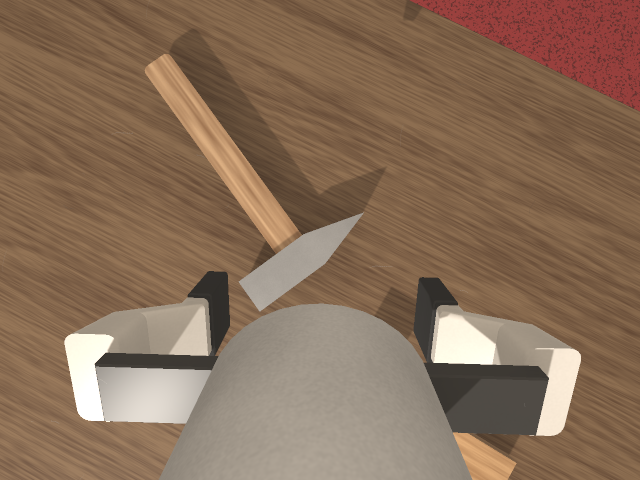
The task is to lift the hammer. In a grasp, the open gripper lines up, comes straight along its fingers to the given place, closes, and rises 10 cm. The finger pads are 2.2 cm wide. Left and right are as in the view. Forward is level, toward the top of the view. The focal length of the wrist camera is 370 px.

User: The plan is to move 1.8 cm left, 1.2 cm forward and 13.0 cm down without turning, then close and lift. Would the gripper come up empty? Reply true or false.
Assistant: true
